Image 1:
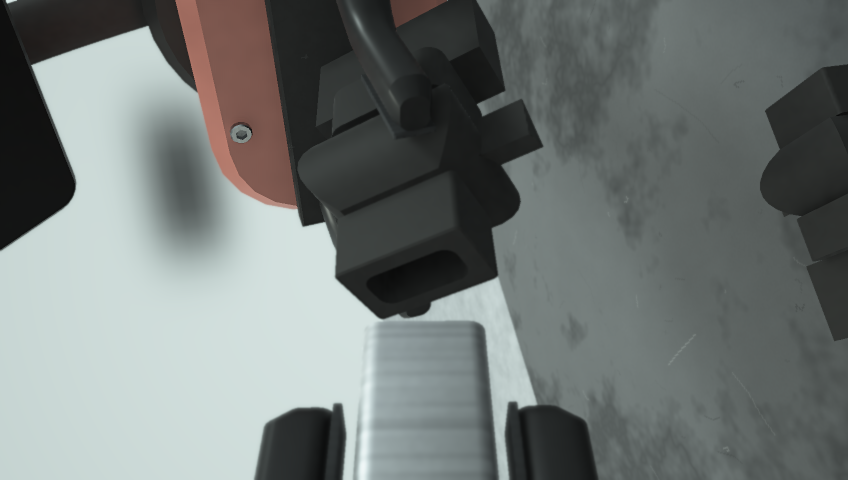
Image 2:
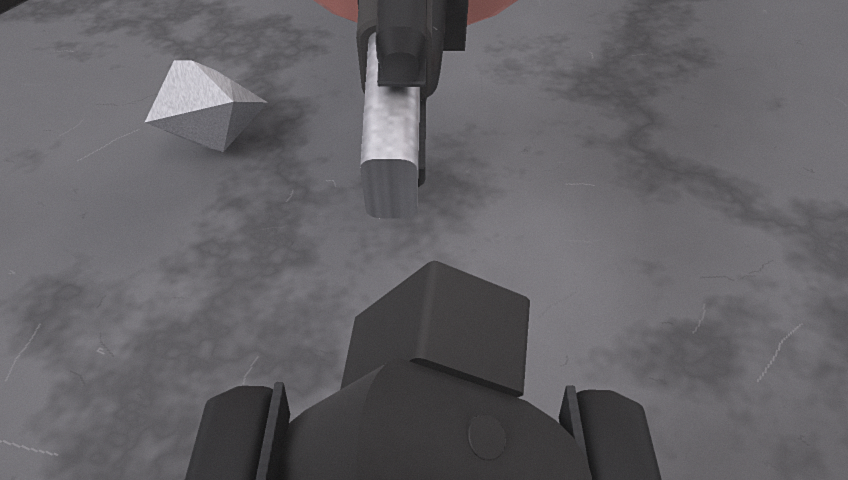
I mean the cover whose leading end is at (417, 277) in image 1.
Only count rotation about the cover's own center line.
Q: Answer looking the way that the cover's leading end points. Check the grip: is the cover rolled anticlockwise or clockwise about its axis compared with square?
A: clockwise

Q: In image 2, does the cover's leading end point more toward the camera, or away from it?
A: away
